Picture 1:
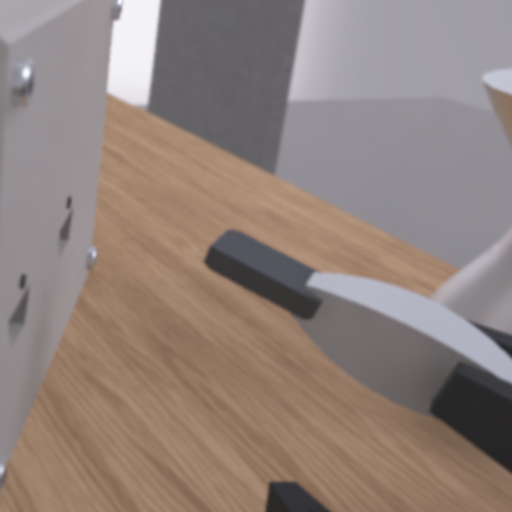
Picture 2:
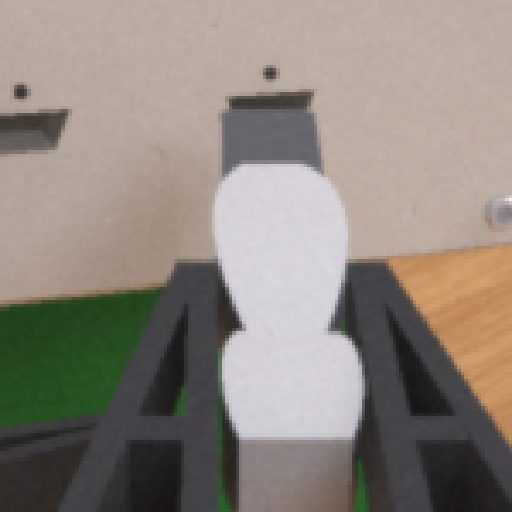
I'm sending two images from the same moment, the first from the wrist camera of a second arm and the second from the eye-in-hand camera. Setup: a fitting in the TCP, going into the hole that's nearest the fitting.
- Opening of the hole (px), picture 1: [65, 234]
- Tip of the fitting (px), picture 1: [214, 246]
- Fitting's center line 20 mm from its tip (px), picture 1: [343, 314]
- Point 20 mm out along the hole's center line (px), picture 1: [190, 251]
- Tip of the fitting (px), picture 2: [267, 122]
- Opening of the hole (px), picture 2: [271, 112]
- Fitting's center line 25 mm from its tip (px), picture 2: [276, 241]
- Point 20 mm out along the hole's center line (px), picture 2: [320, 144]
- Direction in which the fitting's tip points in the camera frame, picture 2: [-0.02, -0.34, 0.94]
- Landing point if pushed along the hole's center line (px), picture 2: [215, 87]
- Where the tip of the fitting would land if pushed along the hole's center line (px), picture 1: [58, 225]
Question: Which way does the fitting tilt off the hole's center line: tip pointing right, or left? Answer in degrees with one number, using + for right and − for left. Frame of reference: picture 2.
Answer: 14
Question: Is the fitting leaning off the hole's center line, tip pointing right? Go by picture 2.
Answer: Yes
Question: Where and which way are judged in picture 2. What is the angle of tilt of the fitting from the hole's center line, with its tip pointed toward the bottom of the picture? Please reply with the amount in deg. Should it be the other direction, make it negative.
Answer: -16
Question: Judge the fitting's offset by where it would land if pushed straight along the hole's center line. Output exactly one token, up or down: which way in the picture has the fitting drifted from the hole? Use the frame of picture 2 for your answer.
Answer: up
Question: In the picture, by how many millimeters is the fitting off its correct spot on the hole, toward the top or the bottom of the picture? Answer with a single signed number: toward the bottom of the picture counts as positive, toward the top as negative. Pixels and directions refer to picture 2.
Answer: -4 mm
